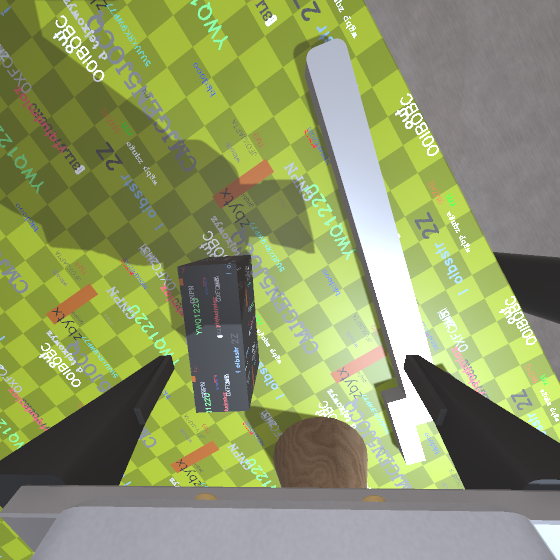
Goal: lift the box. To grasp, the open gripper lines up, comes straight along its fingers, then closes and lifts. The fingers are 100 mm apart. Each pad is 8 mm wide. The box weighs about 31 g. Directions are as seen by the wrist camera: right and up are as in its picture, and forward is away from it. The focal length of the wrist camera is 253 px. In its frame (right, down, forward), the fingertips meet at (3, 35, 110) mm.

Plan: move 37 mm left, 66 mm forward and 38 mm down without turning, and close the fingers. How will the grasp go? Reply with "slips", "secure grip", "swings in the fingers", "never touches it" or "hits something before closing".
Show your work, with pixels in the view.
Open fingertips: (160, 385) and (303, 385)
Their height above the table: 15 mm
Way in: clear.
Between the pads: nothing. They close 5 mm to the side of it.
Answer: never touches it
